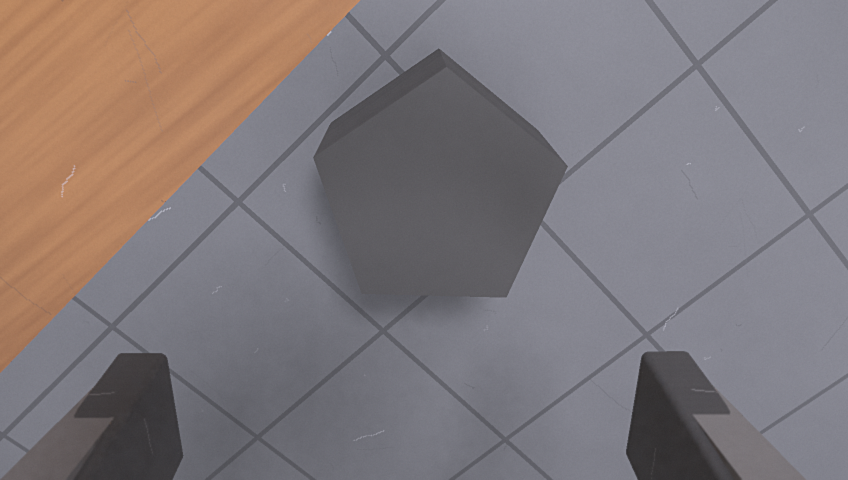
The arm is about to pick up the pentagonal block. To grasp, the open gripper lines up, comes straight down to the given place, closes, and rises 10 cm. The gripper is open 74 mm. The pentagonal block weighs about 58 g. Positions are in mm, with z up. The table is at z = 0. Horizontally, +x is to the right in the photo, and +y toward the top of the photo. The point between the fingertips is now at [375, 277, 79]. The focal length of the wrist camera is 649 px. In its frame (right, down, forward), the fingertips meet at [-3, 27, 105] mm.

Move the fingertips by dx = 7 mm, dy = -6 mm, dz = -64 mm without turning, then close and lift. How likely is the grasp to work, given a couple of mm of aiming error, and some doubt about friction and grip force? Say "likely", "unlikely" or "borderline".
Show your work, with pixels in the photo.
Open fingertips: [290, 270] and [578, 270]
Their height above the table: 15 mm
Way in: clear.
The fingers overlap it by 19 mm from their tips.
Width at the pads: 37 mm
Once gripped, the pads press on it about 20° from head-on.
Weight: about 58 g
Center of mass: [436, 178], 21 mm horizontally from the middle of where it's gripped
The pads can hold that.
Answer: likely
